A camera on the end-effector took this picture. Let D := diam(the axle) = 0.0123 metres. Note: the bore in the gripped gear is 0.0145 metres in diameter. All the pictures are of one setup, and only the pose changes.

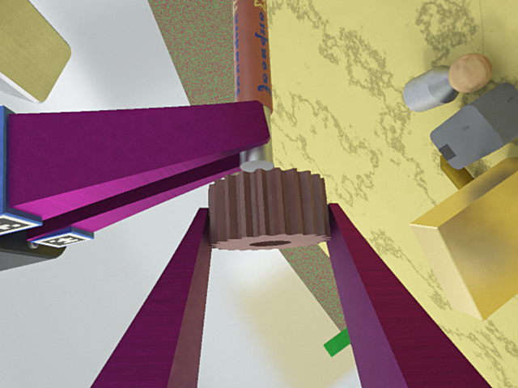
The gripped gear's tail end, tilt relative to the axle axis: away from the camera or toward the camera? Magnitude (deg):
1° away
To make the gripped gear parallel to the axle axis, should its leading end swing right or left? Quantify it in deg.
1° right
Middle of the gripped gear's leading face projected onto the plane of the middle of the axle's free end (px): (265, 165)
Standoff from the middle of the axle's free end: 8 mm

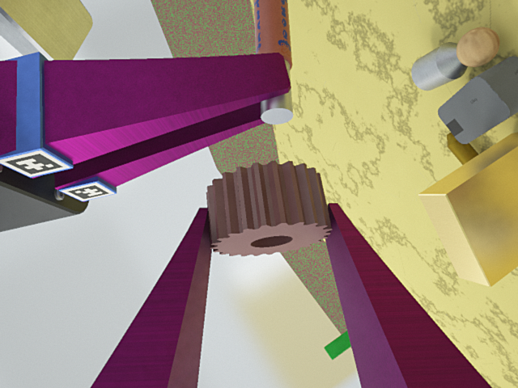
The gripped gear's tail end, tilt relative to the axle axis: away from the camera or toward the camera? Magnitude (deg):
5° toward
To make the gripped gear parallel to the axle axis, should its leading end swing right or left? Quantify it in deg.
5° right
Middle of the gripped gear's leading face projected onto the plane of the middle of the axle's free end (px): (261, 117)
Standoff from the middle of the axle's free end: 28 mm

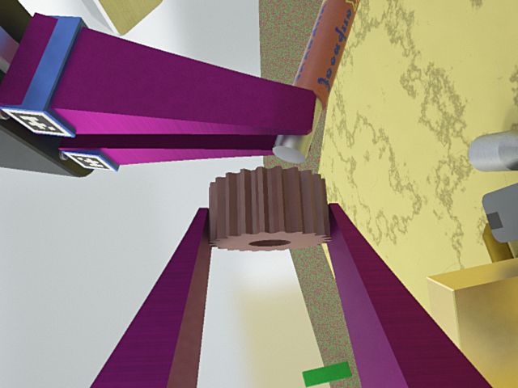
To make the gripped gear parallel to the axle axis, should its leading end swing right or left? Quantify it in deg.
21° right
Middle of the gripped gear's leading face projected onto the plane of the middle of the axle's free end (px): (278, 155)
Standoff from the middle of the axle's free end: 13 mm

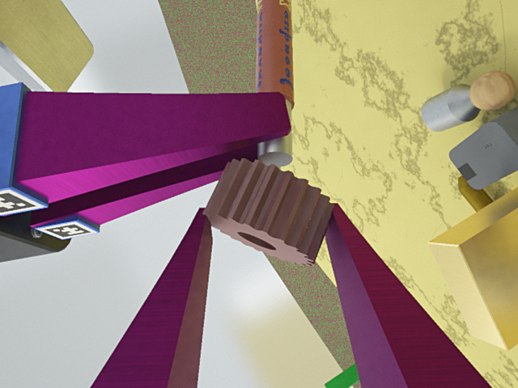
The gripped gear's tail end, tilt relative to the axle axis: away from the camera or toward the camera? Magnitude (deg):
2° away
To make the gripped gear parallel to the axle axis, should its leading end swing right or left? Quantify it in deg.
23° left
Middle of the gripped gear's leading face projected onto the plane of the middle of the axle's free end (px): (278, 167)
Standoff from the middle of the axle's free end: 9 mm
